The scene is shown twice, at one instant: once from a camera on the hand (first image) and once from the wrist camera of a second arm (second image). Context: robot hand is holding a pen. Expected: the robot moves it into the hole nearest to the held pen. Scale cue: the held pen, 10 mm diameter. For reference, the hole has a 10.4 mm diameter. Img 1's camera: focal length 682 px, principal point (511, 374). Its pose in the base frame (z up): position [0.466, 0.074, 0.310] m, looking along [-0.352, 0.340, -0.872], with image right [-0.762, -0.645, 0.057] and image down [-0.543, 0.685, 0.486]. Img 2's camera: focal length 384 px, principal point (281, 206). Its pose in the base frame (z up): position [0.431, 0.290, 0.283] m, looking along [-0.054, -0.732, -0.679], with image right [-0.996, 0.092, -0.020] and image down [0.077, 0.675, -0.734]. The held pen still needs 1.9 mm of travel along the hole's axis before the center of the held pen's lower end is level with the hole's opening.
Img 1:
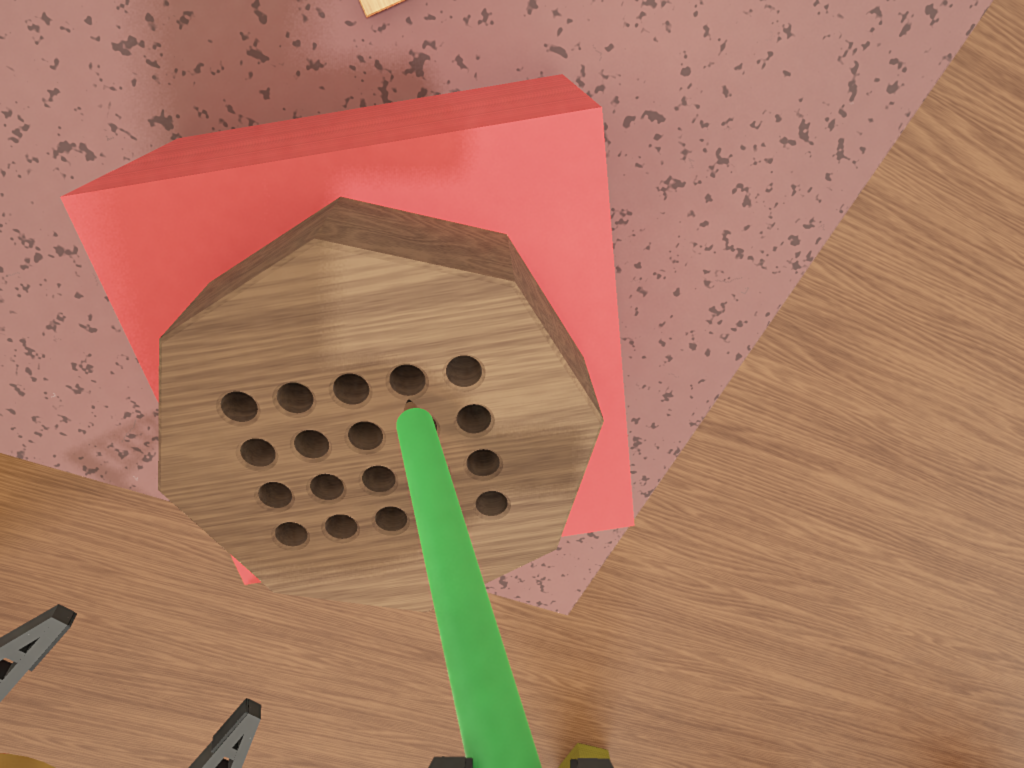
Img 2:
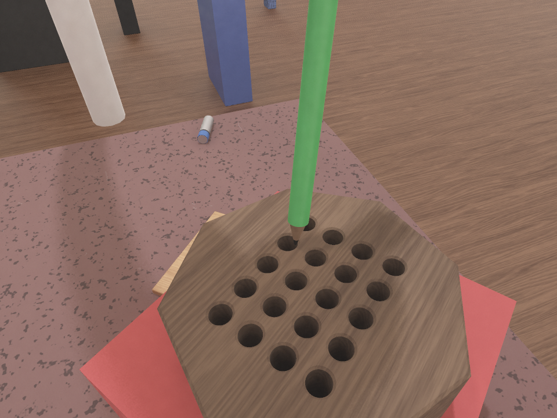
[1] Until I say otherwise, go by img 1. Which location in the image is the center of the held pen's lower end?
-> (408, 401)
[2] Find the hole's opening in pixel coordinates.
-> (407, 382)
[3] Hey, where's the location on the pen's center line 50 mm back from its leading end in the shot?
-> (435, 501)
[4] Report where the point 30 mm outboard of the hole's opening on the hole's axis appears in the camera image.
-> (398, 442)
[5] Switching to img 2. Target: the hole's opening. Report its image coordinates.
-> (287, 241)
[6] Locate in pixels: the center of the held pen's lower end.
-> (295, 244)
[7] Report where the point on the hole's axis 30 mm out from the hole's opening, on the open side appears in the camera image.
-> (287, 196)
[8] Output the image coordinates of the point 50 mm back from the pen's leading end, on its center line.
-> (306, 150)
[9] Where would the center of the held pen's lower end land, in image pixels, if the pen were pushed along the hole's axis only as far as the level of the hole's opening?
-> (295, 247)
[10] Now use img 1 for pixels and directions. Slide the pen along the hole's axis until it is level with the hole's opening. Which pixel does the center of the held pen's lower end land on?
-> (409, 397)
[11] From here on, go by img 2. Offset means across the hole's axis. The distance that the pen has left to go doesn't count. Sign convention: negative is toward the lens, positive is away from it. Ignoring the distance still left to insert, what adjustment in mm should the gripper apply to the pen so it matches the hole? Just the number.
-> 3.4
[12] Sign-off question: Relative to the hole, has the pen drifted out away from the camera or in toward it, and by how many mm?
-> In toward the camera, 3.4 mm
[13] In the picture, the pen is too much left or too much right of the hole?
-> Too much right
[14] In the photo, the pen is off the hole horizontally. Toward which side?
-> The right side
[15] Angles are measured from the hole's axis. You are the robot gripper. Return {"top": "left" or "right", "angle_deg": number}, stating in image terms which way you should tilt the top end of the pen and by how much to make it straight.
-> {"top": "left", "angle_deg": 5}
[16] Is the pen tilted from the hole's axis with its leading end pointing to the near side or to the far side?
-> Near side
